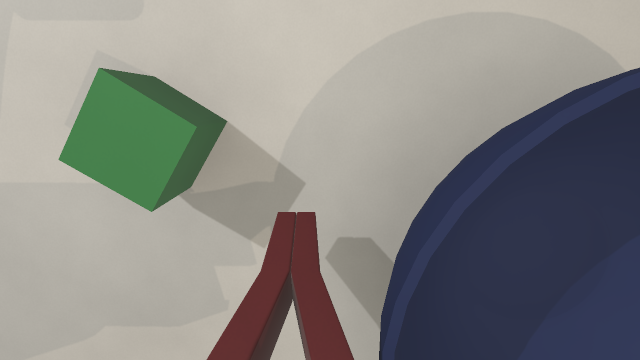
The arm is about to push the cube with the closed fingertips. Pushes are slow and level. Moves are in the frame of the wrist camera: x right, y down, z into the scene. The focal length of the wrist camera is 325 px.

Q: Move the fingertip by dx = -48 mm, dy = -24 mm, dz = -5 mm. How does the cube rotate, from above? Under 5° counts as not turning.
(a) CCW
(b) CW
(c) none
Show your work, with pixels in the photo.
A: The push goes from [297, 228] to [164, 164].
In the photo, it goes mostly left.
The center of mass is at [153, 138]. Projected to the push's height, it's at [147, 139].
The push's line passes below the center of mass.
Pushing left, below the center of mass, turns it clockwise.
Answer: b
